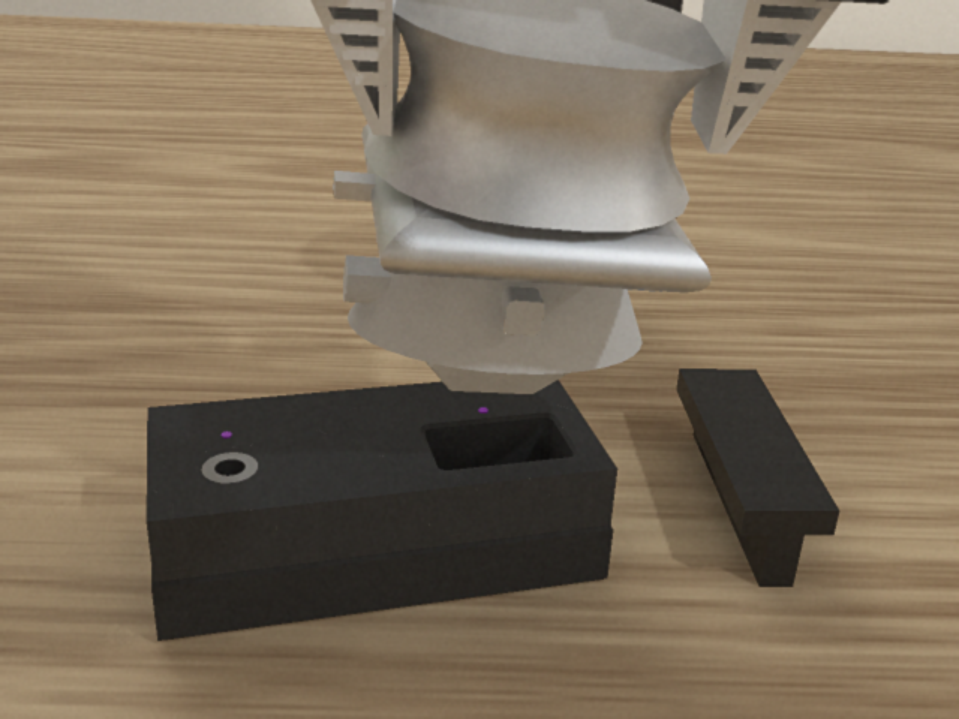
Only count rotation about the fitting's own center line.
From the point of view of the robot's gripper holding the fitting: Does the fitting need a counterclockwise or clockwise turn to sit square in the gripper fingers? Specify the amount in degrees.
8° clockwise
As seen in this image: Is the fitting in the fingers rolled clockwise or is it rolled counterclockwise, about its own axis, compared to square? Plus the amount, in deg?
8° counterclockwise
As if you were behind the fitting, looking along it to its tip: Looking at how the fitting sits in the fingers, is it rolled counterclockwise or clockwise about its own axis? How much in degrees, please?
8° counterclockwise
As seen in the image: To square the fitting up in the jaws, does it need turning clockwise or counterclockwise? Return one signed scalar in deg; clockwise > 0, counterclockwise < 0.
8
